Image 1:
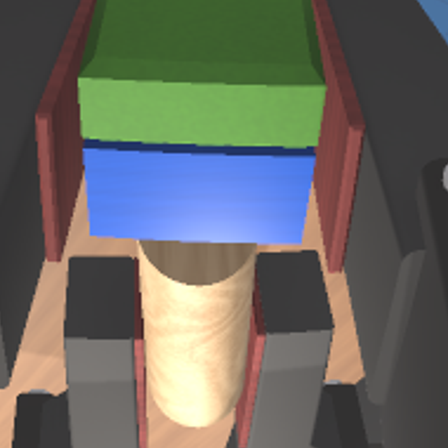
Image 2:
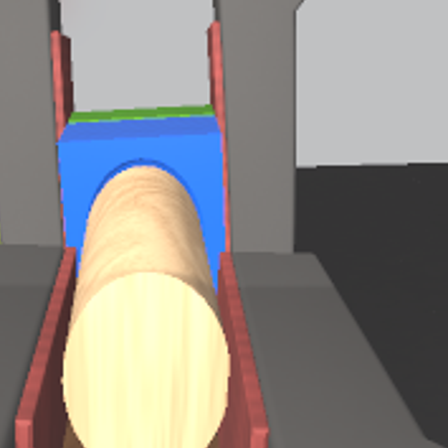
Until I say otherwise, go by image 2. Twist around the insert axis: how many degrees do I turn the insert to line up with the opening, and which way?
4°, counterclockwise
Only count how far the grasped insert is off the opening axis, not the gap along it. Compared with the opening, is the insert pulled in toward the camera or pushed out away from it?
Pulled in
